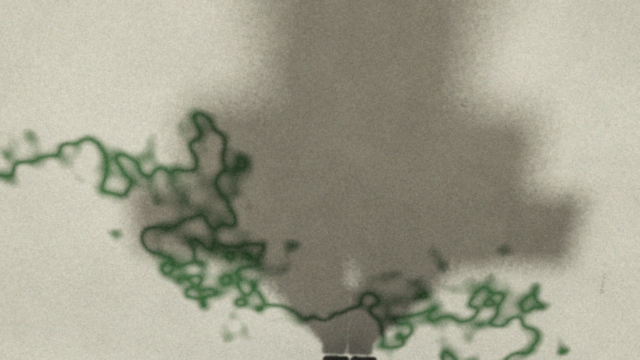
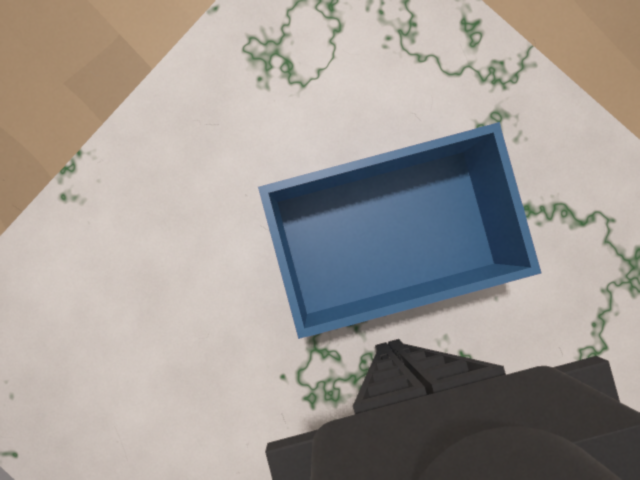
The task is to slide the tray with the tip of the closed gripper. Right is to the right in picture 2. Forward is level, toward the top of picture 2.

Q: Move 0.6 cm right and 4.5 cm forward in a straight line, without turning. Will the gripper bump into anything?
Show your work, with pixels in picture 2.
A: Path of the gripper's tip: [389, 350] to [399, 268]
Height above the table: 0.8 cm to 0.8 cm
After 2.1 cm, a finger hits the tray at [400, 311].
Answer: Yes.
